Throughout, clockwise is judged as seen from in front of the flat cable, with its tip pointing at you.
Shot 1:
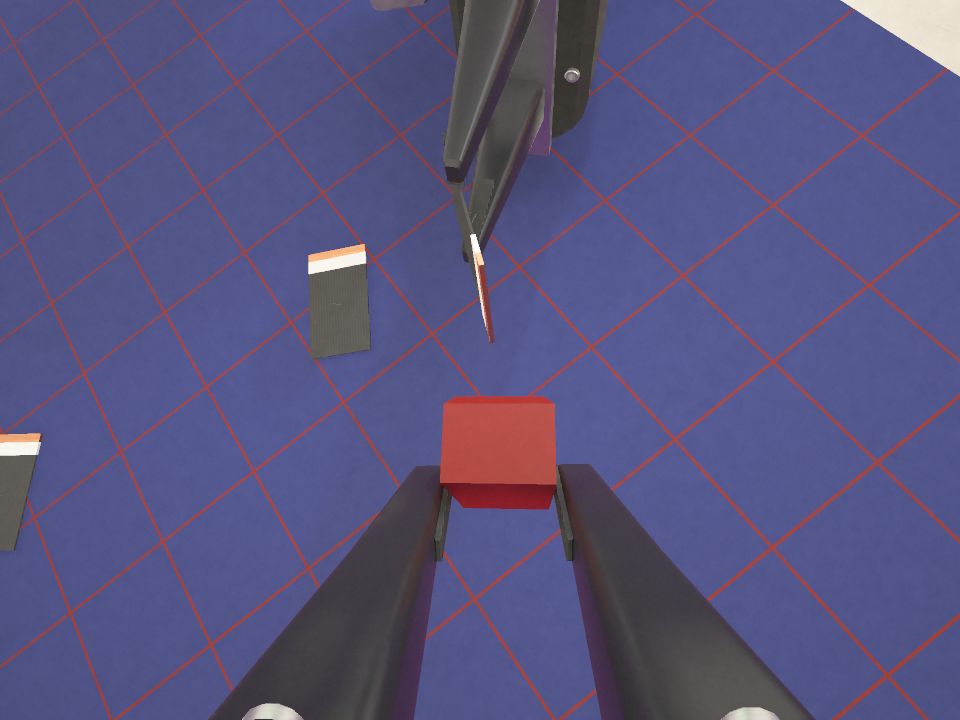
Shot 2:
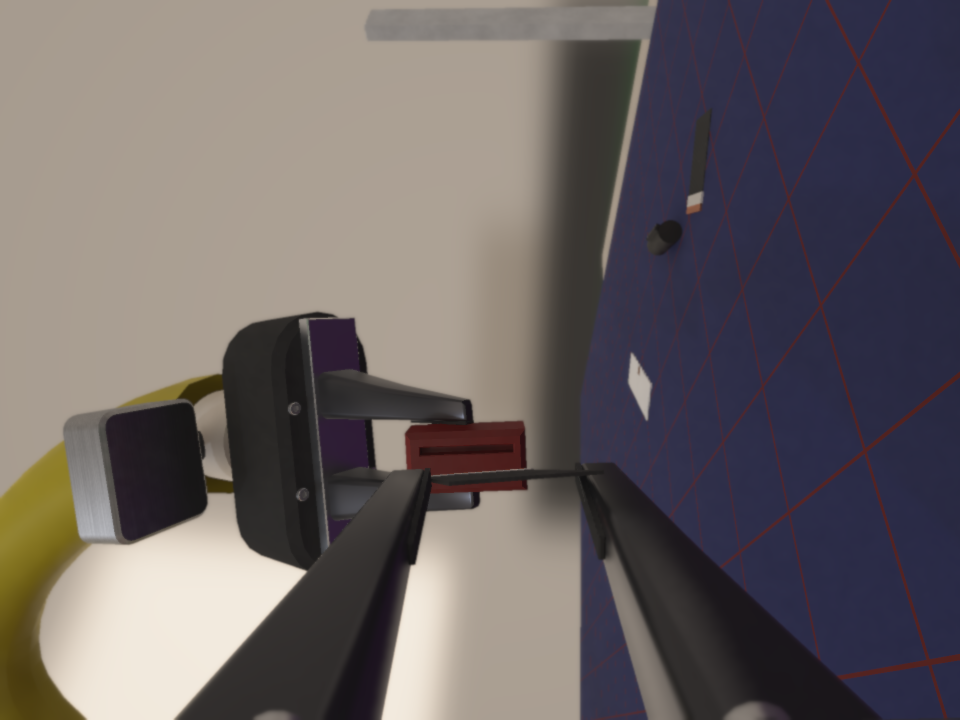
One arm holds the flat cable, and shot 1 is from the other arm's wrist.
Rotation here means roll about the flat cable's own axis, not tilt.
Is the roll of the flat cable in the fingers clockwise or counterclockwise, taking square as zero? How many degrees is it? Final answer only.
Clockwise, 2°
